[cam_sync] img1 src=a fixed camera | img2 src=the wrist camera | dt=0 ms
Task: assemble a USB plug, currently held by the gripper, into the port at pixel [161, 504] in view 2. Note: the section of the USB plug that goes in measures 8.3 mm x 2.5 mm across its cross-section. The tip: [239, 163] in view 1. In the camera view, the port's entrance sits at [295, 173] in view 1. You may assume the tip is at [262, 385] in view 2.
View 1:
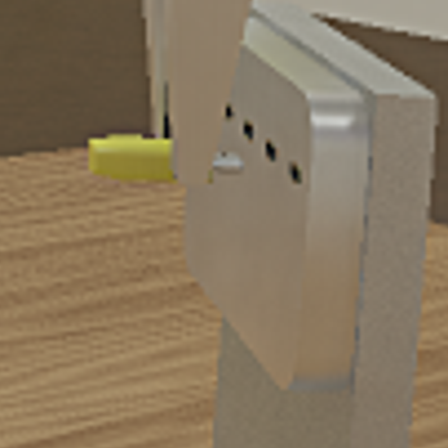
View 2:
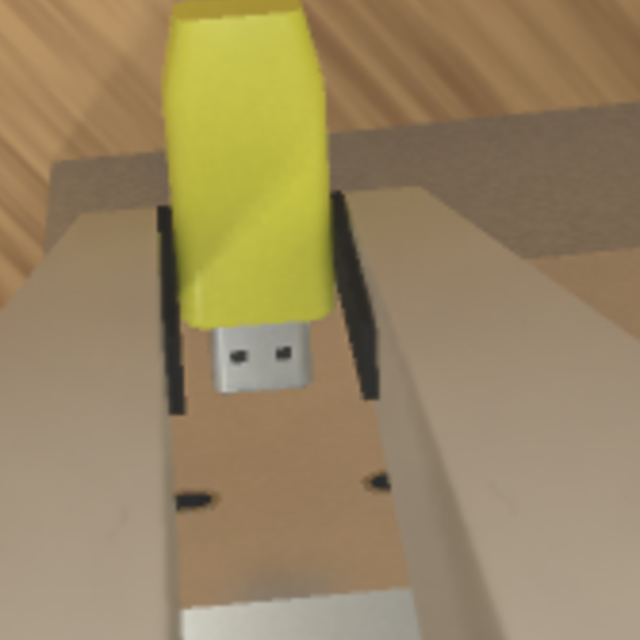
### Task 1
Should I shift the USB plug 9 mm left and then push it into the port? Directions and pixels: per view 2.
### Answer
Yes. It's already straight, so go ahead.
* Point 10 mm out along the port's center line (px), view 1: [249, 171]
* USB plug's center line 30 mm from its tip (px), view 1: [102, 157]
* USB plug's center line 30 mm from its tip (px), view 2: [238, 35]
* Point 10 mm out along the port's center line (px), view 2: [149, 397]
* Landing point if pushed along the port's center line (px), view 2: [272, 491]
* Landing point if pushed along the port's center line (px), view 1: [284, 165]
